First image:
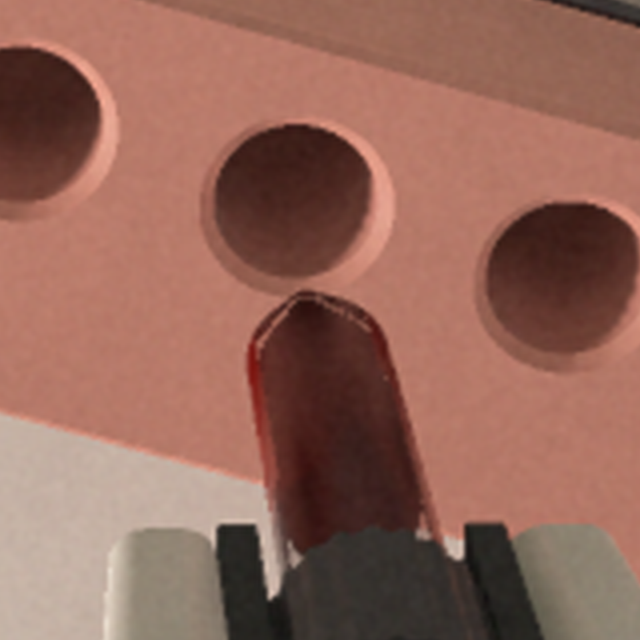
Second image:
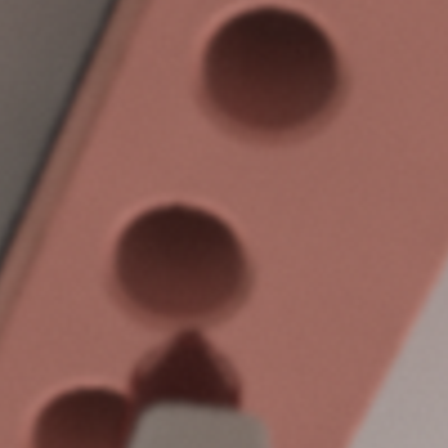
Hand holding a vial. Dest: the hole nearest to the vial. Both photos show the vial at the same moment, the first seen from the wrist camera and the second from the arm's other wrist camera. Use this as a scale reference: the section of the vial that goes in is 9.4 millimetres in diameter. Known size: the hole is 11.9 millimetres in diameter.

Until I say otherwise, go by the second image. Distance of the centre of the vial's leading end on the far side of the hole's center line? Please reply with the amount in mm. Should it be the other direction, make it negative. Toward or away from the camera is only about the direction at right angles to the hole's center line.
0.4
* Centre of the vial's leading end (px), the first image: (306, 305)
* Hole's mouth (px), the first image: (296, 207)
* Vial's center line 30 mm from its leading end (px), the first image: (356, 537)
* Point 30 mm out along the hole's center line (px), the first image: (342, 403)
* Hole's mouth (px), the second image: (178, 267)
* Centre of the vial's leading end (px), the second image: (192, 340)
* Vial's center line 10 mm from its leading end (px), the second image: (183, 401)
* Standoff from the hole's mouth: 11.9 mm
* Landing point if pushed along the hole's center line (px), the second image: (201, 274)
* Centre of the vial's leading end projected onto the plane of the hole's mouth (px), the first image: (290, 234)
